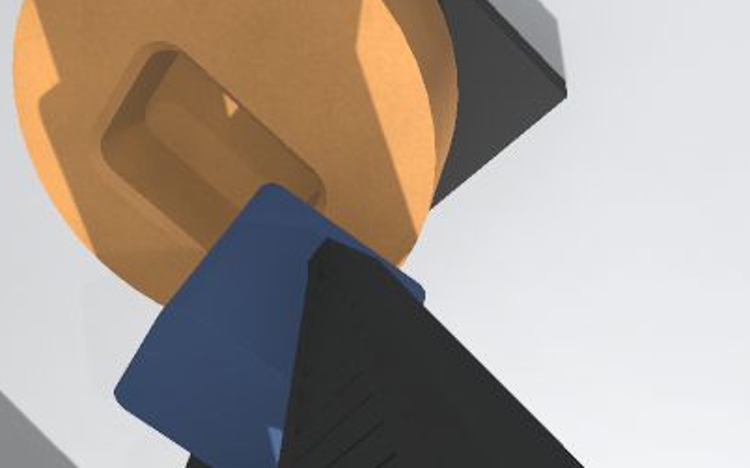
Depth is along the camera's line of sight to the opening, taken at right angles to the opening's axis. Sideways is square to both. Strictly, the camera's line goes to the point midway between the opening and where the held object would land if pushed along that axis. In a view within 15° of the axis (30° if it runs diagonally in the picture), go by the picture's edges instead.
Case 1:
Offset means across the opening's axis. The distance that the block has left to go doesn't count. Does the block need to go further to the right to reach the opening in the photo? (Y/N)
N
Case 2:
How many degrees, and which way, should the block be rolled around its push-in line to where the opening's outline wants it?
8° clockwise.
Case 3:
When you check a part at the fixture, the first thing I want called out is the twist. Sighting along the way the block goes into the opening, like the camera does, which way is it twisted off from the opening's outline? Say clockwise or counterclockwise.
counterclockwise
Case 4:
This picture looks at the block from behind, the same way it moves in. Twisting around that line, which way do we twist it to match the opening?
Clockwise.
